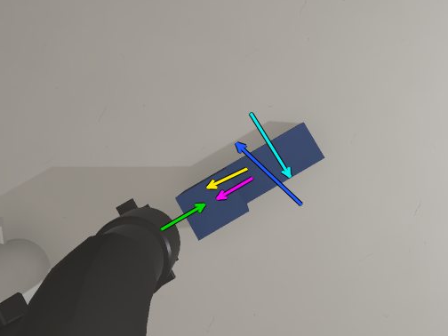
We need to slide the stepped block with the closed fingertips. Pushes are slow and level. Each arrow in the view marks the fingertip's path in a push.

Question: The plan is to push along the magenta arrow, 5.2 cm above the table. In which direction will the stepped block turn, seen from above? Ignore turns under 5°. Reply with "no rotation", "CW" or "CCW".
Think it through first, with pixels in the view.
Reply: The push goes from (251, 178) to (218, 198).
In the view, it goes mostly left.
The center of mass is at (233, 187).
The push's line passes through the center of mass.
Pushing left, through the center of mass, slides it with almost no turn.
Answer: no rotation
